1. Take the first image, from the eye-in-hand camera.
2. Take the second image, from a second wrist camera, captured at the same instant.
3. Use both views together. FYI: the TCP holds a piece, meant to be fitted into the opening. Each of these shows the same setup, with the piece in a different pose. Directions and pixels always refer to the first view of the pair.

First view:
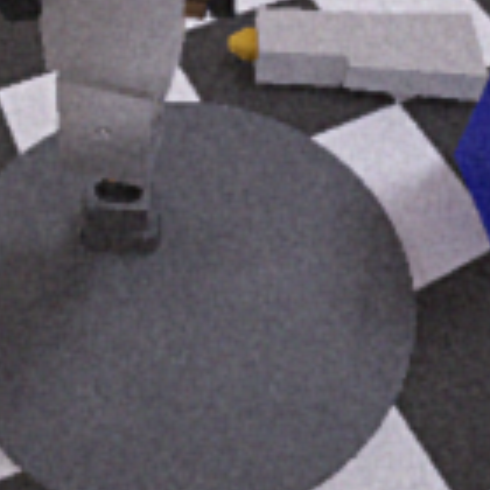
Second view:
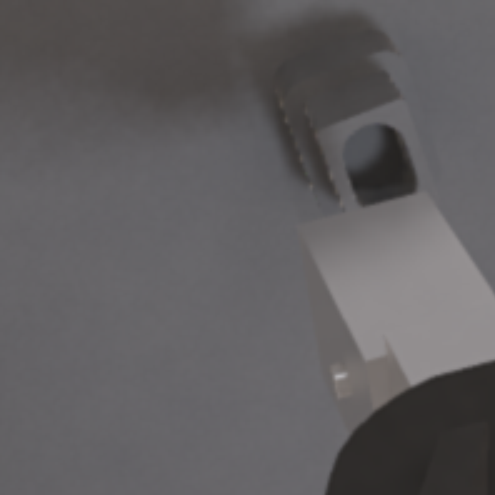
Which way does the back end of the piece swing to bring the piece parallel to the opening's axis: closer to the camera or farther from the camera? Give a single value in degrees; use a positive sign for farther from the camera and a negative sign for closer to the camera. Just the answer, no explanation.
-2.3
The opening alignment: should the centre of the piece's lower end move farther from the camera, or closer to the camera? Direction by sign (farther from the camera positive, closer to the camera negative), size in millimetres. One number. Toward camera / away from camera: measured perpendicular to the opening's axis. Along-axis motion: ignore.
5.3
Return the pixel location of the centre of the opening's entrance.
[118, 190]
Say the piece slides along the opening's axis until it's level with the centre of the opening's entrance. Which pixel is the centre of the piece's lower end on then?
[115, 212]

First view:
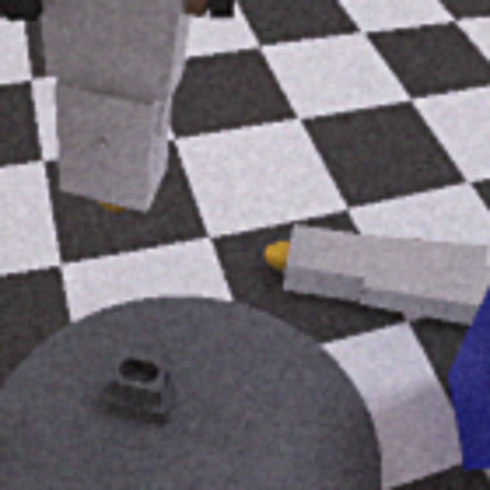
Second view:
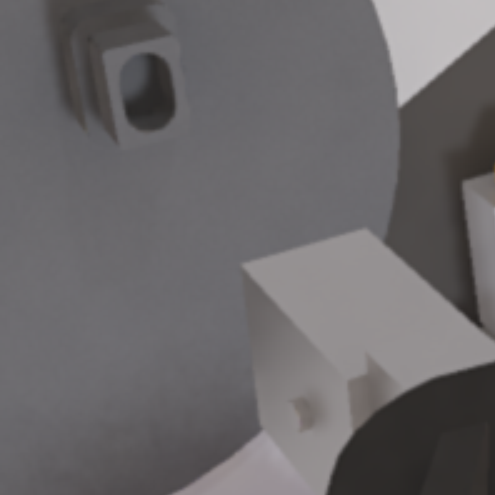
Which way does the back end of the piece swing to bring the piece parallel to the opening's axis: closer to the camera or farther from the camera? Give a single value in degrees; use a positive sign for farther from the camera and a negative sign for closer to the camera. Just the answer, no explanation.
-1.6
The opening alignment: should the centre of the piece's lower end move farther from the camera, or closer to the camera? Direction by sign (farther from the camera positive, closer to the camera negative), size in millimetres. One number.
3.9
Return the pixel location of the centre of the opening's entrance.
[138, 370]
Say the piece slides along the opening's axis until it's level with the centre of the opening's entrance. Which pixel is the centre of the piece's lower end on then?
[134, 385]

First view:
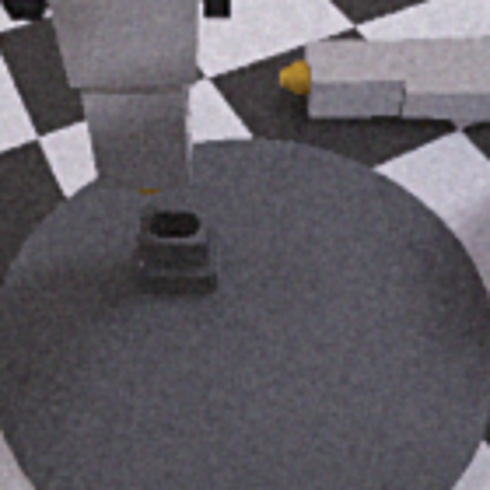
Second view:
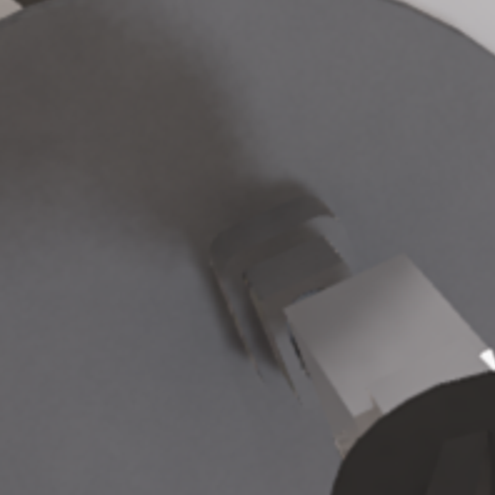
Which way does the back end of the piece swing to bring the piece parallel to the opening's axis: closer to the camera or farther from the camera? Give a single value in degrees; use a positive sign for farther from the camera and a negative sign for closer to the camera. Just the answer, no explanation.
0.0
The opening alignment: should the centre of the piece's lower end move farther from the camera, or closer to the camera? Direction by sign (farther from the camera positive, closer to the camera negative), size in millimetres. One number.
-2.3
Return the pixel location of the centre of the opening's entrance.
[173, 224]
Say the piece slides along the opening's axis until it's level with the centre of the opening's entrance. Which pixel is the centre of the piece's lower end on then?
[153, 217]
